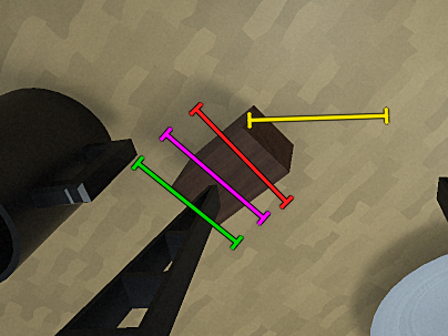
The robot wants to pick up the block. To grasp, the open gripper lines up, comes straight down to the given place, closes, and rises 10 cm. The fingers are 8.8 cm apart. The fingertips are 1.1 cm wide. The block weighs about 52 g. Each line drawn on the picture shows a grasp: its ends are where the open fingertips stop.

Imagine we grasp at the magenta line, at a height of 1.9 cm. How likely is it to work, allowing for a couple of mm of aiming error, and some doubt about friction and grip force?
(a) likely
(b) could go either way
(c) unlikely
a
